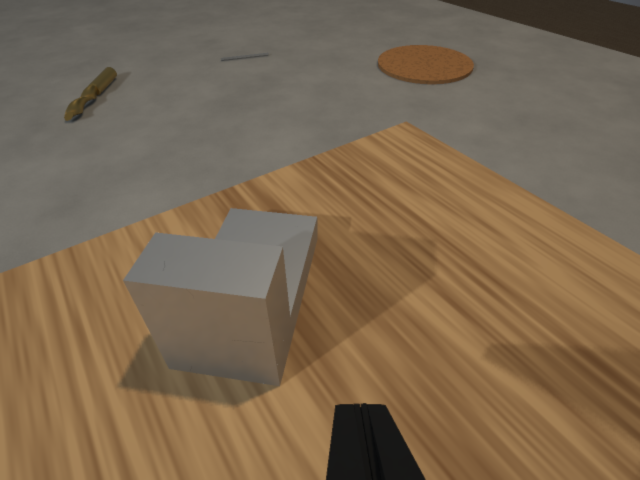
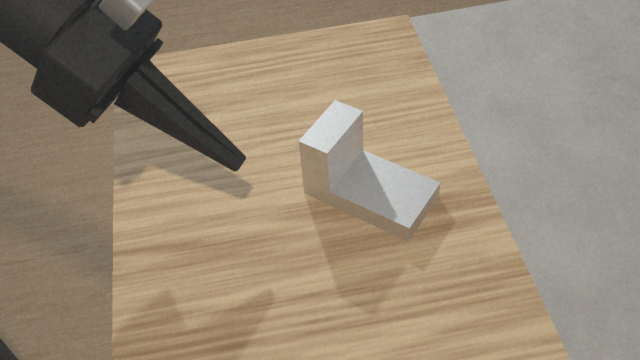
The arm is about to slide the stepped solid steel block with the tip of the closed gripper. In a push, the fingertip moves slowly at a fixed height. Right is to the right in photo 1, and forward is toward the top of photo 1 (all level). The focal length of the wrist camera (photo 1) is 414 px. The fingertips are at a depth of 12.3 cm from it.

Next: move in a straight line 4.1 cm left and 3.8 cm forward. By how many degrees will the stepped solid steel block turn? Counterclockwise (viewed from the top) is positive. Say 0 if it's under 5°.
0

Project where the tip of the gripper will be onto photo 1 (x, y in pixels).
(240, 307)
